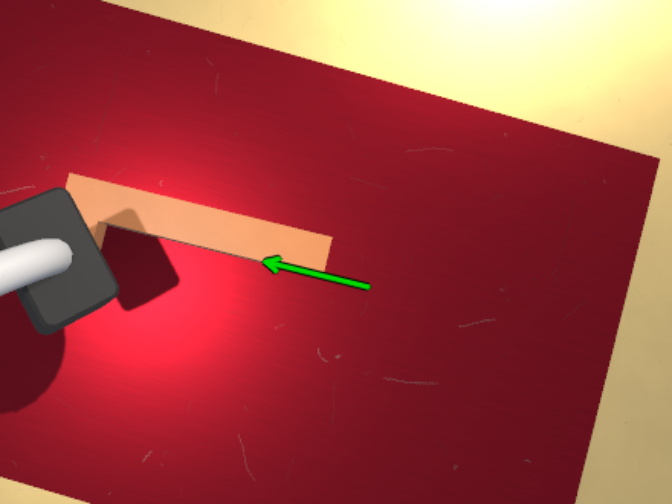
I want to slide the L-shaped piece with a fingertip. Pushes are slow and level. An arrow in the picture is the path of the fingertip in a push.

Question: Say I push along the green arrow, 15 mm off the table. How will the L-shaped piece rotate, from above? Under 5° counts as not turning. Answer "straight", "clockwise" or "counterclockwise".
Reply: straight
